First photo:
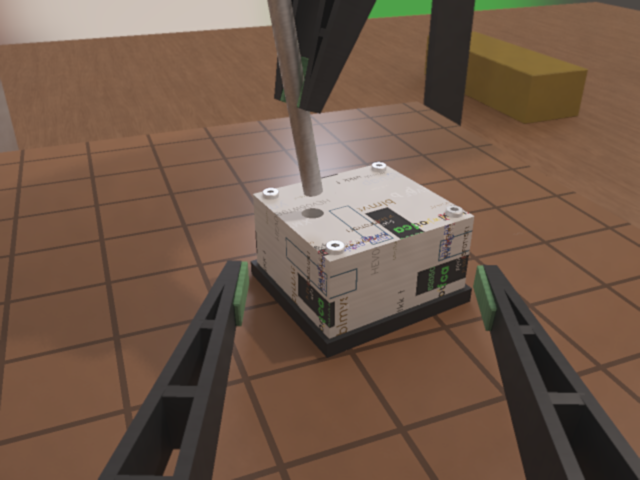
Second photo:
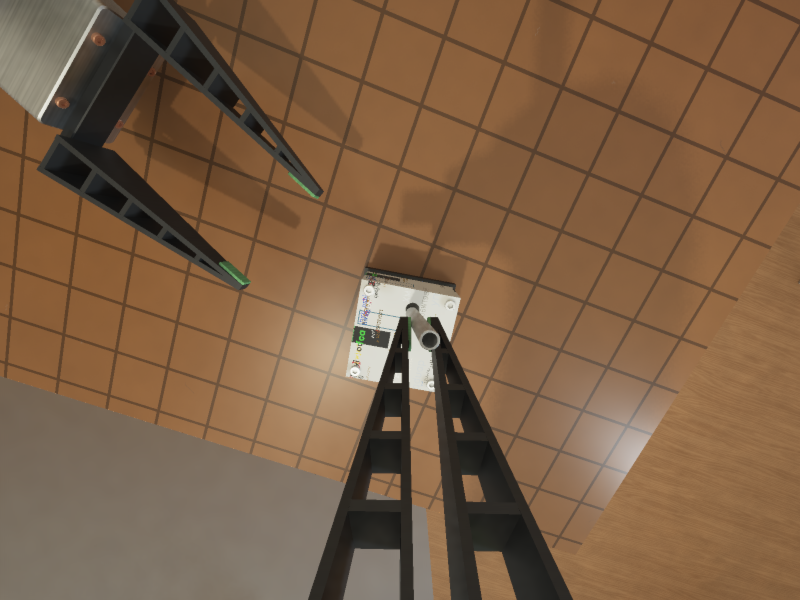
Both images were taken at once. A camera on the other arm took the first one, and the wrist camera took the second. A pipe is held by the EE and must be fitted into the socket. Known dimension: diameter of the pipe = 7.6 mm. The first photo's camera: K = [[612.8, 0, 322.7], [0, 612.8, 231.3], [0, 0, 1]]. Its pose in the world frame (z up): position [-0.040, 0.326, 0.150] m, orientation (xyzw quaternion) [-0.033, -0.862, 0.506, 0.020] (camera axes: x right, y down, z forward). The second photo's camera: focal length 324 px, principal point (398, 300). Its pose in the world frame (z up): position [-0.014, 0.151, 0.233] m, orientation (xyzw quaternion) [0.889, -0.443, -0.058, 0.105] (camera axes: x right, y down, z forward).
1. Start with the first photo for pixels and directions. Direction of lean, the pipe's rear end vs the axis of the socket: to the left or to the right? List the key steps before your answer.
Tip at (313, 191)
50 mm back along its center line: (290, 63)
If it were straight, that would be at (312, 59)
The difference has a component of 22.0 px to the left
At about 2.94 px/mm, that's 22.0 / 2.94 = 7.5 mm
Its rear end leans asin(7.5 / 50) = 9° that way, so its tip points to the right
So: left

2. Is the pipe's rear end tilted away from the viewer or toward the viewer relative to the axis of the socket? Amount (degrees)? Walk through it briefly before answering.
If it were straight, the pipe would be seen about 65° from end-on
It's seen about 62° from end-on
Its rear end leans 65 - 62 = 3° toward the viewer, so its tip points away from the viewer
So: 3° toward
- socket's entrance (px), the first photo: (312, 213)
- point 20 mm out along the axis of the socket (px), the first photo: (312, 165)
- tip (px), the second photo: (412, 313)
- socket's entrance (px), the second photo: (412, 309)
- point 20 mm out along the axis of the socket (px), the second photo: (413, 319)
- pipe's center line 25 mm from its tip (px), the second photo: (416, 320)
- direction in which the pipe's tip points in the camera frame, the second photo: [-0.05, -0.09, 0.99]
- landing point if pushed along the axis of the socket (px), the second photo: (411, 309)
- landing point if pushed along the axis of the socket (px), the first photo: (313, 213)
